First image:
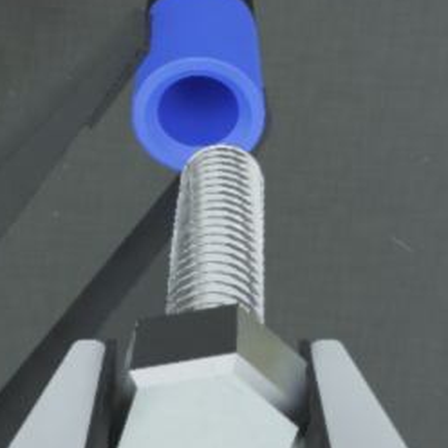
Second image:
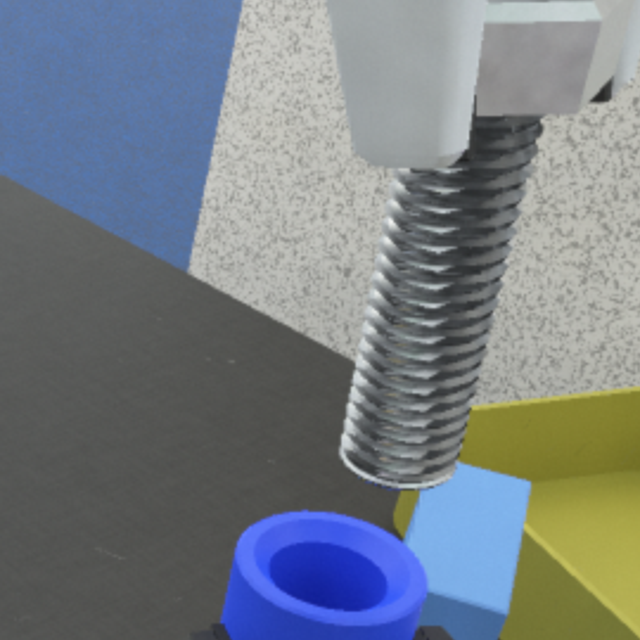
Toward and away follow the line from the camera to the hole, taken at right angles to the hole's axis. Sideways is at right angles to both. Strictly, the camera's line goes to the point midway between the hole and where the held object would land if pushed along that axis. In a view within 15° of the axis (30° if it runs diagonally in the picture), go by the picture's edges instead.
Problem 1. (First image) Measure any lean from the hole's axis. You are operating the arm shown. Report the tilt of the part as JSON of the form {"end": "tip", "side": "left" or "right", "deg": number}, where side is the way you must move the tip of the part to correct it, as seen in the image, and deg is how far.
{"end": "tip", "side": "left", "deg": 3}
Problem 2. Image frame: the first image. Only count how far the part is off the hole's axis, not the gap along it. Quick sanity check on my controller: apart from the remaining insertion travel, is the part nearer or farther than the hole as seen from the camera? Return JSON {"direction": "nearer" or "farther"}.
{"direction": "farther"}
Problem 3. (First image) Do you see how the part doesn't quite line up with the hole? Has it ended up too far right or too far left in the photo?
It's ended up too far right.
